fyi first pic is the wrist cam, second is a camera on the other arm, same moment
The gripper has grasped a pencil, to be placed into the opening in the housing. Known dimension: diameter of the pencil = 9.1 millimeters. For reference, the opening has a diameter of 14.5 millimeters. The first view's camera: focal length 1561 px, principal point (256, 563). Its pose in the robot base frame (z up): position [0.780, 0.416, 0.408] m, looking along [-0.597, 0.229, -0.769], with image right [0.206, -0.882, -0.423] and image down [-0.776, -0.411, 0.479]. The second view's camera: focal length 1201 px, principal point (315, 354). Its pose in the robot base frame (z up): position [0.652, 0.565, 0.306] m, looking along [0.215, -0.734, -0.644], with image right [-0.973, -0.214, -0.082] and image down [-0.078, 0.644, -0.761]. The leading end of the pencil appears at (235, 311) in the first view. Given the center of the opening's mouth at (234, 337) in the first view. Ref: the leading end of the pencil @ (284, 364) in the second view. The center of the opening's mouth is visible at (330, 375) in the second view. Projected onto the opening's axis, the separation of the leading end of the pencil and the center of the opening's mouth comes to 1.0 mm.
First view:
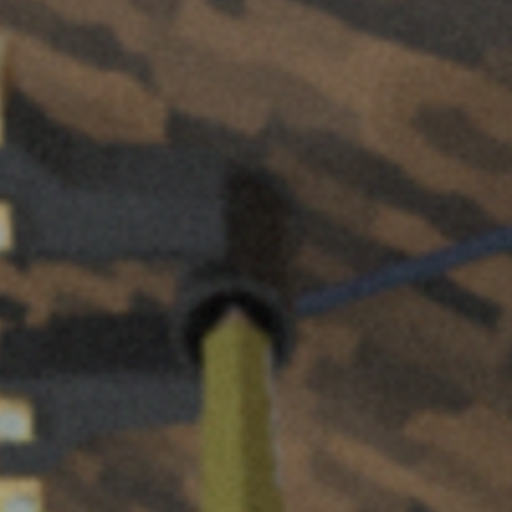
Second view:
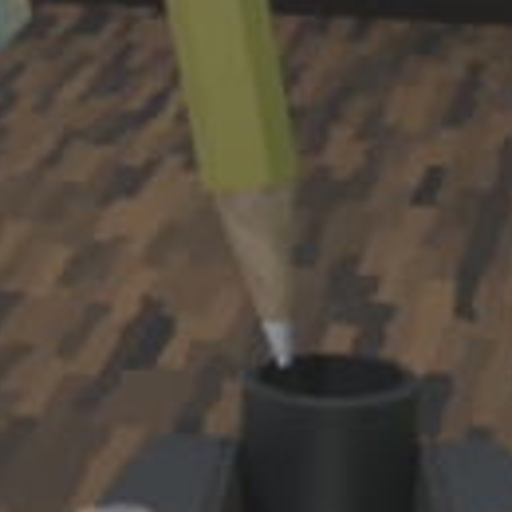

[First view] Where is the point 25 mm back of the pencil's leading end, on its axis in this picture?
(237, 374)
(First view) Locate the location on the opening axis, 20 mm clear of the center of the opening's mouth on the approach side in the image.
(231, 415)
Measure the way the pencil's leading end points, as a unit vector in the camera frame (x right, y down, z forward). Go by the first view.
[-0.02, -0.45, 0.89]
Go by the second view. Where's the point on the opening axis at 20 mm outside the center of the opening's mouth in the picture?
(335, 168)
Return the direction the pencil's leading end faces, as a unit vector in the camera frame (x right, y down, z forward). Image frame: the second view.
[0.17, 0.96, 0.23]
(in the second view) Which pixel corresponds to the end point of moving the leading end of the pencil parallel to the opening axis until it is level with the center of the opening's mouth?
(284, 373)
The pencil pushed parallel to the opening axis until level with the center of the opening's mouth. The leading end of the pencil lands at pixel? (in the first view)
(235, 308)
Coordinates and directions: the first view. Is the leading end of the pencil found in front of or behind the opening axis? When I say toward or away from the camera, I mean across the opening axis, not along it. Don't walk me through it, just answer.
in front
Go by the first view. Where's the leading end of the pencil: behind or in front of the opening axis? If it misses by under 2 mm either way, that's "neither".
in front
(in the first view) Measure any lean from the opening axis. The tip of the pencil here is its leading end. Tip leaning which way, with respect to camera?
Away from the camera.
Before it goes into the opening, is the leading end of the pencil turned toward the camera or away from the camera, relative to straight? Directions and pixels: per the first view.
away
